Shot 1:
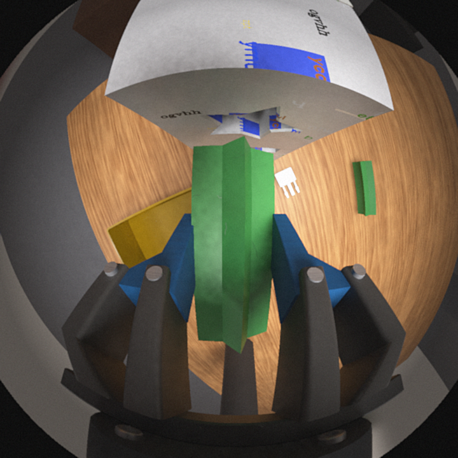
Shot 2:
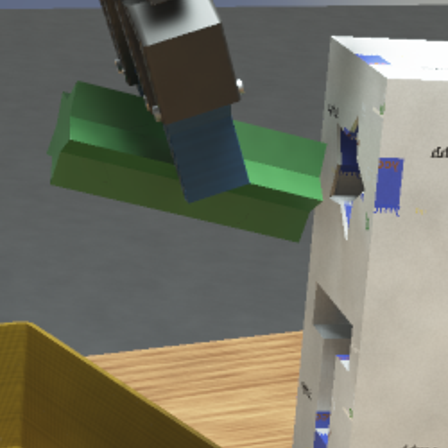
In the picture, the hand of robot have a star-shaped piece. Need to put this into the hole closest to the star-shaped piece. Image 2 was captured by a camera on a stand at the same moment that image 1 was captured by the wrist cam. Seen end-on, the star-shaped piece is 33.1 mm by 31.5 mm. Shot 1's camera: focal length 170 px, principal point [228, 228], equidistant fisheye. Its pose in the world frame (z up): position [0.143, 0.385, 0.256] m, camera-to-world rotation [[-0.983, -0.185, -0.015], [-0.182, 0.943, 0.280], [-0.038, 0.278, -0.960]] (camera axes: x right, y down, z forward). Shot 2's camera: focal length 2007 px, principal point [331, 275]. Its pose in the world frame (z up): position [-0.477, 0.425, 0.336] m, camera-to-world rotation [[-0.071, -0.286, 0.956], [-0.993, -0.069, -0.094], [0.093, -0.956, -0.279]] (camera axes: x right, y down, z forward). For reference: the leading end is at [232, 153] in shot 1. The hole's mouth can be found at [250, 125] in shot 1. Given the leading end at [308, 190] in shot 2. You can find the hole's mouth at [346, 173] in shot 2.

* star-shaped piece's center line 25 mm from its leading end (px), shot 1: [232, 211]
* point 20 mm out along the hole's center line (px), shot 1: [250, 175]
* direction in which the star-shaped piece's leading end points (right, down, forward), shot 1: [0.00, -1.00, -0.07]
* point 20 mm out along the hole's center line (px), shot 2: [285, 171]
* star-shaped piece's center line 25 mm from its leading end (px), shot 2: [235, 172]
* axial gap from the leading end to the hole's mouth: 10.1 mm
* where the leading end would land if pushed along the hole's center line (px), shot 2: [338, 191]
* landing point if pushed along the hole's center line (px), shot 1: [232, 131]

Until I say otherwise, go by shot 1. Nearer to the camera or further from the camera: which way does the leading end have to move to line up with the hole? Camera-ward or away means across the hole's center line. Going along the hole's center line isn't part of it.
nearer

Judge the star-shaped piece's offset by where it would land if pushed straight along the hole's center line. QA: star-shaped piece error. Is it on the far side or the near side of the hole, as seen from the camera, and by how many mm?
Far side, 7.5 mm

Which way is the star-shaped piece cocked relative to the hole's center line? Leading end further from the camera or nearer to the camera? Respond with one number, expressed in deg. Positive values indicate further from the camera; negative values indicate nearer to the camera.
11.9

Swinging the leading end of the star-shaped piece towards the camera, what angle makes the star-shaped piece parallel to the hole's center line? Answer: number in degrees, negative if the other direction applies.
11.9

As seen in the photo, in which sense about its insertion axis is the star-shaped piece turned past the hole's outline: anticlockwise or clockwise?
anticlockwise

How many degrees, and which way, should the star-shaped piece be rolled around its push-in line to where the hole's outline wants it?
3.9° clockwise.

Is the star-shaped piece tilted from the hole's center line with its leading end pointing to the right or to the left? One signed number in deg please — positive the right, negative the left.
-0.7

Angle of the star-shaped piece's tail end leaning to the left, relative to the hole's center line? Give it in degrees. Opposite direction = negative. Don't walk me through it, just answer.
-0.7

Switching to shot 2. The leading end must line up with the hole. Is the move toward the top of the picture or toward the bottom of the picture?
up

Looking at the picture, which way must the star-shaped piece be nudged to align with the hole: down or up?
Up
